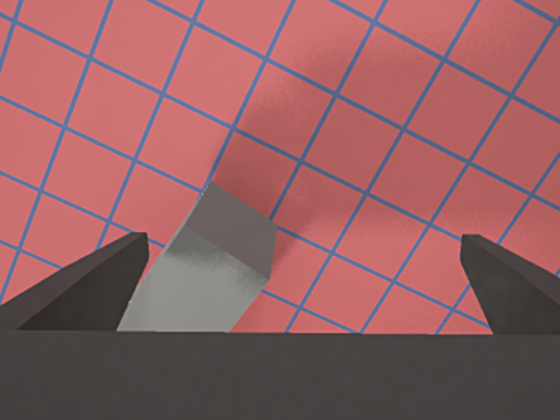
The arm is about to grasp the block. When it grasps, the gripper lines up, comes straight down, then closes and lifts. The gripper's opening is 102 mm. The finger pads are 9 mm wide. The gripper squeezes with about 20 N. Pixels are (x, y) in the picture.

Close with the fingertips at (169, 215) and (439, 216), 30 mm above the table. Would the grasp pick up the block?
No.
